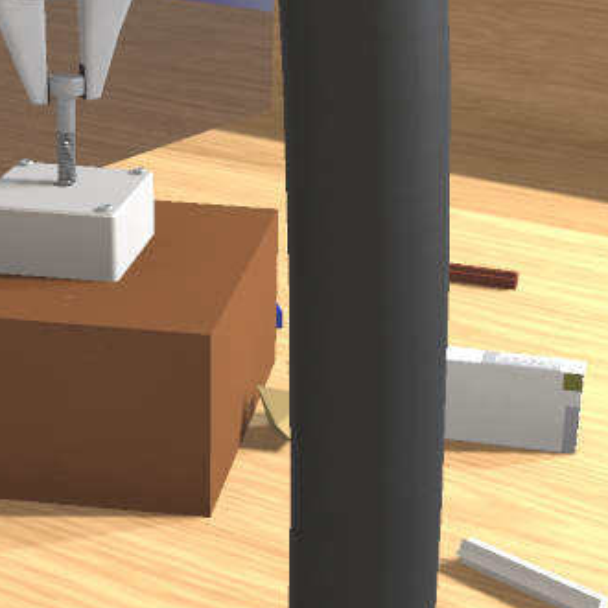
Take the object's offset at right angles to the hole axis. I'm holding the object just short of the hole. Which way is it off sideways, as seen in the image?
Right.

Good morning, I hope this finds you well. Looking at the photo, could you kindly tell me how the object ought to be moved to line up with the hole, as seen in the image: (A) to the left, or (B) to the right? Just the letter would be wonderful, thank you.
A
